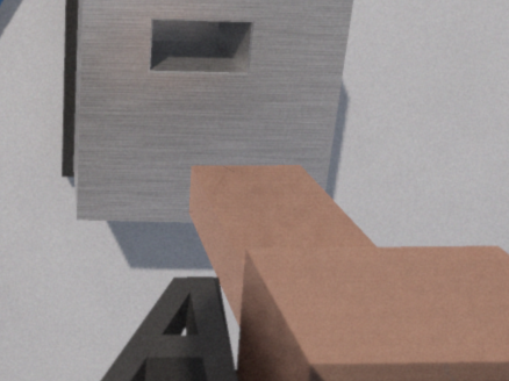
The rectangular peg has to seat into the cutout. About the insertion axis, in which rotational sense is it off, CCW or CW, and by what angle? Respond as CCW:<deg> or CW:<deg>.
CCW:2

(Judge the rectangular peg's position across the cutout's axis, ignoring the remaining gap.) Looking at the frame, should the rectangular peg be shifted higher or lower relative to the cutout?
Higher

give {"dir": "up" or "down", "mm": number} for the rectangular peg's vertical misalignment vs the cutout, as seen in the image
{"dir": "down", "mm": 15}

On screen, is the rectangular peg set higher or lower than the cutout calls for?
lower

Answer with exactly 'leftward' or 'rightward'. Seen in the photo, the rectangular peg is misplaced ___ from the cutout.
rightward
